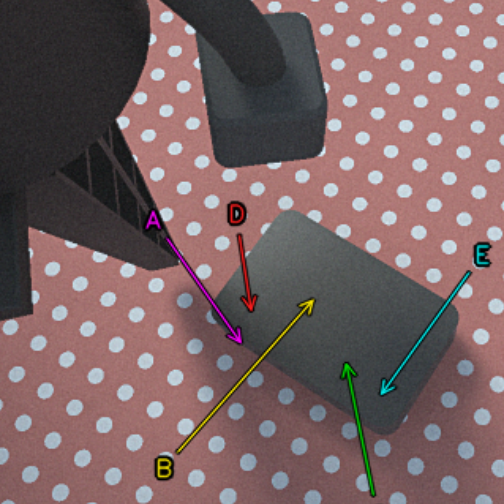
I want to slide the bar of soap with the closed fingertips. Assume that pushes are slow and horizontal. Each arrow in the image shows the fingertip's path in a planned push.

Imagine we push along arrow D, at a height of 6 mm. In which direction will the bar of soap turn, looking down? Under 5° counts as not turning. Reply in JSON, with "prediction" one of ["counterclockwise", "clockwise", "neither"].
{"prediction": "counterclockwise"}
